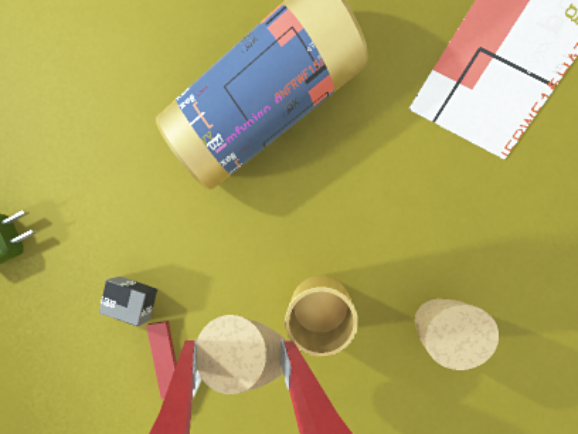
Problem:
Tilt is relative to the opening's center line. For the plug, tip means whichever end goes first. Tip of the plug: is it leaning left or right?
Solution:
Right.
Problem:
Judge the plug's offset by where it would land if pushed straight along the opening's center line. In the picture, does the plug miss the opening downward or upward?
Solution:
It misses downward in the picture.
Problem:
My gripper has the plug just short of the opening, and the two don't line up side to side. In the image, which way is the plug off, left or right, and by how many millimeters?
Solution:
Left, 24.1 mm
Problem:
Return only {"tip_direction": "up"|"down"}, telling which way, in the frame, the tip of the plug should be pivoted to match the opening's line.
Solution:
{"tip_direction": "up"}
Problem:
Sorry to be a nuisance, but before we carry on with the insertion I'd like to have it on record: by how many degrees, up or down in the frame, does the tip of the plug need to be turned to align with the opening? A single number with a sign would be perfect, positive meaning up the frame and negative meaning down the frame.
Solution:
+15°
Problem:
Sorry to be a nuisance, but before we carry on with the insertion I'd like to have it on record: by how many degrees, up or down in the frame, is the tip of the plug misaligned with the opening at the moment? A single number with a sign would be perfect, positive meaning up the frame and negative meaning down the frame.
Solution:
-15°
